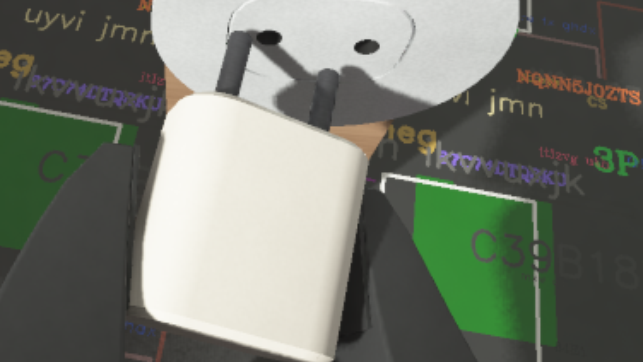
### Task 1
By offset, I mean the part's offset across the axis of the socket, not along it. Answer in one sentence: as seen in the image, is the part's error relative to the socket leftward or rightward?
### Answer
Its error is leftward.
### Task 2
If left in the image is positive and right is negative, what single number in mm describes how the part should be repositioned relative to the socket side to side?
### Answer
-6.0 mm
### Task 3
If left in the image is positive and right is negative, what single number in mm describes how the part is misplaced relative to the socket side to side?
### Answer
+6.0 mm
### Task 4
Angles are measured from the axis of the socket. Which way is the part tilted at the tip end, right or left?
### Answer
Right
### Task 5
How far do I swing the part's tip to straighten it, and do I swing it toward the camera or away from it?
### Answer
4°, away from the camera
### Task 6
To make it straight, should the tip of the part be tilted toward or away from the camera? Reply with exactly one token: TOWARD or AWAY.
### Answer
AWAY
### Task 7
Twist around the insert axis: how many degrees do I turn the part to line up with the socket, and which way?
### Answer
18°, counterclockwise
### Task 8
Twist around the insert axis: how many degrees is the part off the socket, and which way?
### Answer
18°, clockwise
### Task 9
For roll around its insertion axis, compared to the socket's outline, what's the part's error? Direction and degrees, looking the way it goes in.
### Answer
Clockwise 18°
